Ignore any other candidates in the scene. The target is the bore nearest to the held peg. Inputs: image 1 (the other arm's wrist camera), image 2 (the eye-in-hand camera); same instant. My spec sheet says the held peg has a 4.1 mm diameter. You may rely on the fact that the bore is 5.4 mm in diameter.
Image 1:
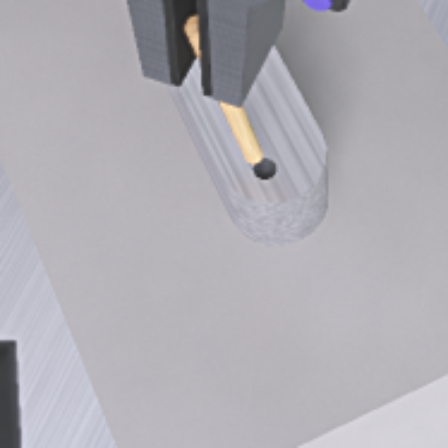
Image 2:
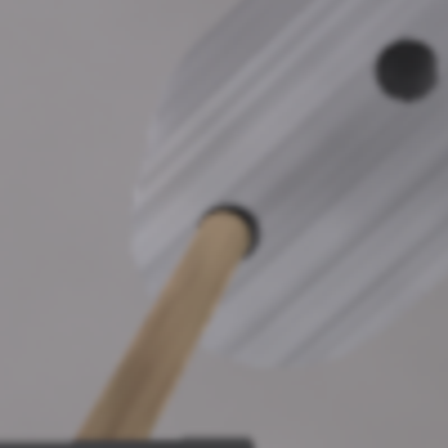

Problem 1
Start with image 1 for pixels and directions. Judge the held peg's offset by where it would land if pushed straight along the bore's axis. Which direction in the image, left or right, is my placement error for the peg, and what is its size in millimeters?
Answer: Left, 2.0 mm

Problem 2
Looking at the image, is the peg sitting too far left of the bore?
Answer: Yes

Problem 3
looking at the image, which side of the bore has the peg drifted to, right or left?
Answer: left

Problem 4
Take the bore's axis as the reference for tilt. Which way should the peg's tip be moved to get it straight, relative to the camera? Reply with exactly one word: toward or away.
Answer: toward

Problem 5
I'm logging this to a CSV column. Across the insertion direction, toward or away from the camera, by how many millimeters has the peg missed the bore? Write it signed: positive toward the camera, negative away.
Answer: -0.8

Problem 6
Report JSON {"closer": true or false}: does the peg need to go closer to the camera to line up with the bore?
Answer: {"closer": true}

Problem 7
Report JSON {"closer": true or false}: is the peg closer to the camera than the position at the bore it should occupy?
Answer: {"closer": false}

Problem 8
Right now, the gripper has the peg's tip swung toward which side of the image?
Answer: Right
